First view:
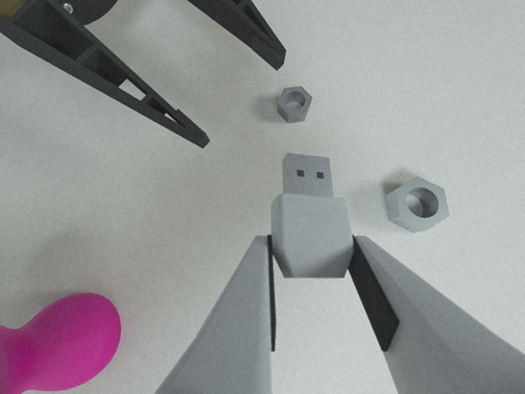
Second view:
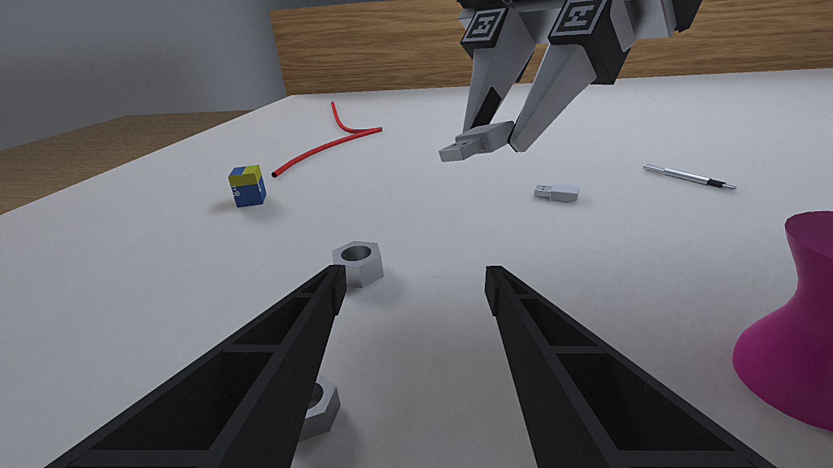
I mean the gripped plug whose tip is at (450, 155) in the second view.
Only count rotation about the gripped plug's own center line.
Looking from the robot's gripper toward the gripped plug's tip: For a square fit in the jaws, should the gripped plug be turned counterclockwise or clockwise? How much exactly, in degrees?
13° counterclockwise

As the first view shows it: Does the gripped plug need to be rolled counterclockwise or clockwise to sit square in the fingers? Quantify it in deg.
13° counterclockwise

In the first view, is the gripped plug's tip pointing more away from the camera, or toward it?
Away

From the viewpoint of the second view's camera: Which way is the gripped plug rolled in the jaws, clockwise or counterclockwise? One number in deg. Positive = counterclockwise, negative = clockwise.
+13

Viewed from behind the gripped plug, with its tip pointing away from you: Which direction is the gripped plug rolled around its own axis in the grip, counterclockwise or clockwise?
Clockwise
